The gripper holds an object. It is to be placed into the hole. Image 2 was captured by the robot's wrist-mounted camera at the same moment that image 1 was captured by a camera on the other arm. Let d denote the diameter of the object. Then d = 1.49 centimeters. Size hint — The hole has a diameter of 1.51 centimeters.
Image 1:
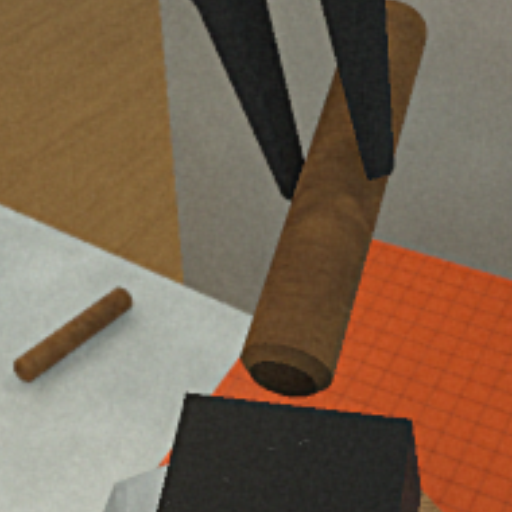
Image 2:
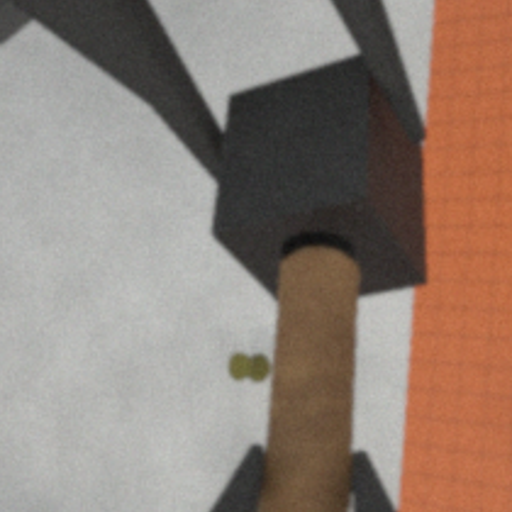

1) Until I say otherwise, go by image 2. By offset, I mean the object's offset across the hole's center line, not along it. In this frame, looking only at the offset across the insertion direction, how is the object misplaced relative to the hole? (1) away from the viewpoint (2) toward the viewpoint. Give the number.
2
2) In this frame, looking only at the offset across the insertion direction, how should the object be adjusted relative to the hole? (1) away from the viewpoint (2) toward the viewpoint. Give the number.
1
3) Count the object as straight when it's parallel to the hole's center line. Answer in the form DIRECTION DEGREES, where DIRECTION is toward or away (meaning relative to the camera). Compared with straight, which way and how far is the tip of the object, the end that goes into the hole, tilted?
toward 6.9
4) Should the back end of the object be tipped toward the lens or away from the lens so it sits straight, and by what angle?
Toward the lens, 6.9°
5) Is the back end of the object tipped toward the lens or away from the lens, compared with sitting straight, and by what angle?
Away from the lens, 6.9°
